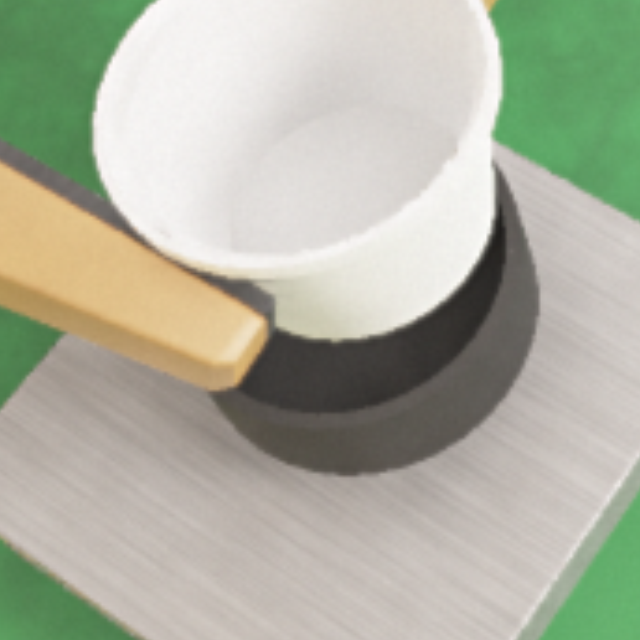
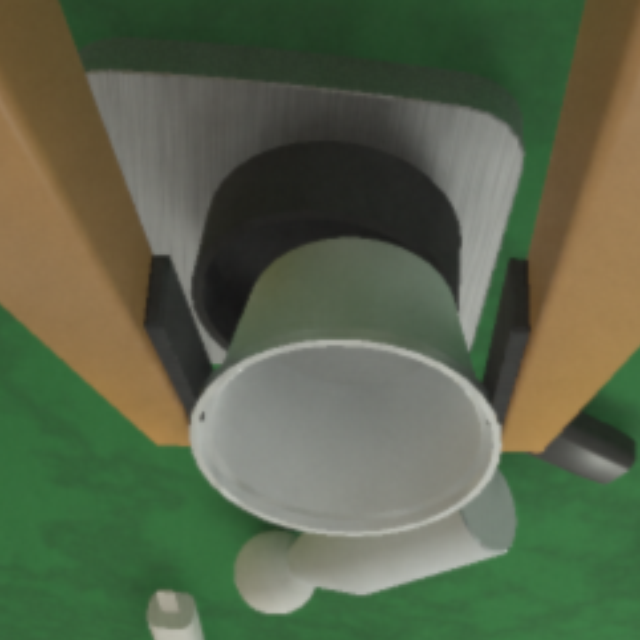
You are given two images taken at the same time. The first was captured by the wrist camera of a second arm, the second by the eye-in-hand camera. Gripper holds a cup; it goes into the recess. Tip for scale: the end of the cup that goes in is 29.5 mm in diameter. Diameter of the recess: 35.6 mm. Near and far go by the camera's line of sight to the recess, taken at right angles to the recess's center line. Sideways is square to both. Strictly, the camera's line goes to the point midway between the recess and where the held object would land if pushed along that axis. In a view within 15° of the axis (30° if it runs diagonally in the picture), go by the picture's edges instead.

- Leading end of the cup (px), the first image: [358, 216]
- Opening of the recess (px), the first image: [341, 256]
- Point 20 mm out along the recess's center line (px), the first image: [298, 169]
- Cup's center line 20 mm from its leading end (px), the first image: [307, 113]
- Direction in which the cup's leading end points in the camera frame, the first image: [0.12, 0.58, 0.81]
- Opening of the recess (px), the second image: [323, 306]
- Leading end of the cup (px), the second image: [352, 316]
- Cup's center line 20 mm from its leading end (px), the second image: [346, 423]
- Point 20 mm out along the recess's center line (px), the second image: [308, 419]
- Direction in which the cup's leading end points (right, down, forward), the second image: [0.03, -0.84, 0.55]
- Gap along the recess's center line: 0.16 cm
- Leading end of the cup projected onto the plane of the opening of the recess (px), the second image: [353, 307]
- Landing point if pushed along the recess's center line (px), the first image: [361, 223]

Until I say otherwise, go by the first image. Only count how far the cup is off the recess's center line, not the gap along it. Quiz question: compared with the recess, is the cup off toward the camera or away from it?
Away from it

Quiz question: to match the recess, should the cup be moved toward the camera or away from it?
Toward it

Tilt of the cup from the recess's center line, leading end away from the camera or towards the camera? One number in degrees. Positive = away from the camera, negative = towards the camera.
-5.7

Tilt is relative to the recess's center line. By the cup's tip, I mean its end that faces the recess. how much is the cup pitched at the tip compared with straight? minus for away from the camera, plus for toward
+5.7°

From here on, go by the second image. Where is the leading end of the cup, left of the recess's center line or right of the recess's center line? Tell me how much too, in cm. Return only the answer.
Right, 0.42 cm

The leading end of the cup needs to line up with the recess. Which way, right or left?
Left
